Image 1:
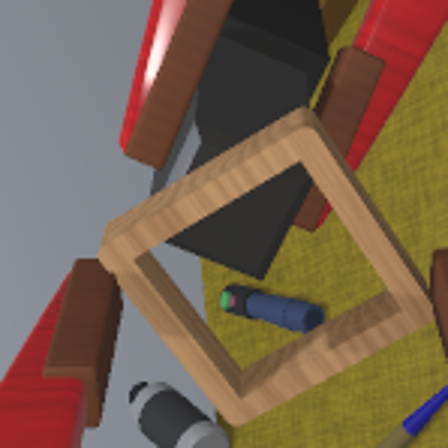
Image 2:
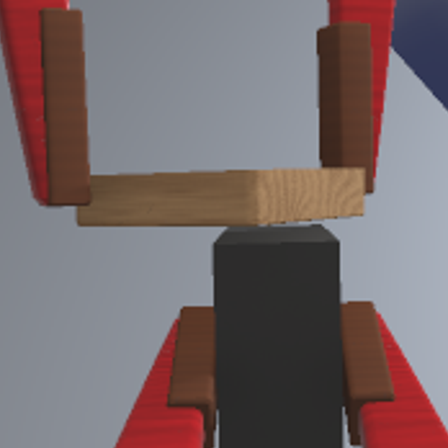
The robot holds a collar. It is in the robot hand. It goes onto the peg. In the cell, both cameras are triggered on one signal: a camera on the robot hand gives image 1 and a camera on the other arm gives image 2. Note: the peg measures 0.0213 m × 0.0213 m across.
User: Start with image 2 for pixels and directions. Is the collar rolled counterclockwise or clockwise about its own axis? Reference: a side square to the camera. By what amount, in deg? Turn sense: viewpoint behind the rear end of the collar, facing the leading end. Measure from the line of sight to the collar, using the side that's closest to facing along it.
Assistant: clockwise, 35°

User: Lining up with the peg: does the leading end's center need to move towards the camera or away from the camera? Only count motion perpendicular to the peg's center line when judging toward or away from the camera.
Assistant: towards

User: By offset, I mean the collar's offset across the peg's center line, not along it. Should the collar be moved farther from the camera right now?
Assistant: No

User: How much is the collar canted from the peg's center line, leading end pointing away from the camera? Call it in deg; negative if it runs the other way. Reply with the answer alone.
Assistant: 0

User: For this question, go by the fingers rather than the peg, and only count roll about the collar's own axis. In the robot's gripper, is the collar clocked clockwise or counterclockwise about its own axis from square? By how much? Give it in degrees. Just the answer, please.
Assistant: counterclockwise, 31°

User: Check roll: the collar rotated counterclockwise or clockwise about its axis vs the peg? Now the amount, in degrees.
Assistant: clockwise, 33°

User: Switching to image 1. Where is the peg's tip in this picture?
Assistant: (229, 209)

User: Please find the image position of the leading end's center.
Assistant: (268, 259)

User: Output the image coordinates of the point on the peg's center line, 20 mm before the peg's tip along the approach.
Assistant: (227, 268)

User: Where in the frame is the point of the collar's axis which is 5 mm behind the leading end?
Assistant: (268, 273)

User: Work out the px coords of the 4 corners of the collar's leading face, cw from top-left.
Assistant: (99, 226), (307, 101), (432, 290), (233, 399)

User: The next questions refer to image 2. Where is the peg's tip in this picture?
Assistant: (274, 227)

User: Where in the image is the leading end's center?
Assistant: (224, 220)

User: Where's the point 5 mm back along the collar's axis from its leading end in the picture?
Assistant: (223, 193)

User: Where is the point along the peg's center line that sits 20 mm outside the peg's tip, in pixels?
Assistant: (271, 113)

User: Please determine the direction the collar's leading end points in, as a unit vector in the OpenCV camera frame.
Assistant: [0.03, 0.99, 0.10]

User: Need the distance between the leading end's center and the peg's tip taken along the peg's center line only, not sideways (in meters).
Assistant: 0.0013 m

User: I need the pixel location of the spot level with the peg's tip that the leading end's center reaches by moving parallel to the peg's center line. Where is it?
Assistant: (225, 228)

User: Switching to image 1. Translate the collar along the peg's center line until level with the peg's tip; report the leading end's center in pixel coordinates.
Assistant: (268, 255)
